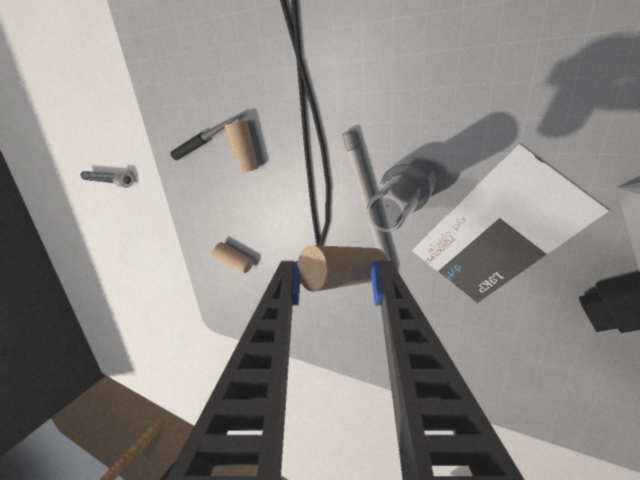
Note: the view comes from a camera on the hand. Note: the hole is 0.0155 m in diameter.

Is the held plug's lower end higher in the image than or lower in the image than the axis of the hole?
Lower
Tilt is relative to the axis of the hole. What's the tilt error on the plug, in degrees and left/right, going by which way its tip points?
25° right
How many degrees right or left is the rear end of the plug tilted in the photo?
25° left.
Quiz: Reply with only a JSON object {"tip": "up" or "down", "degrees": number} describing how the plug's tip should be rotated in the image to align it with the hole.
{"tip": "up", "degrees": 19}
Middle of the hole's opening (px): (385, 213)
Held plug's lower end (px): (374, 264)
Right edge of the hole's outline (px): (401, 216)
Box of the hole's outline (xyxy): [369, 197, 401, 228]
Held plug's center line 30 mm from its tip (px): (319, 268)
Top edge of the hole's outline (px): (386, 198)
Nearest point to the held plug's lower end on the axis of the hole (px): (365, 238)
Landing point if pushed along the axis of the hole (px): (392, 236)
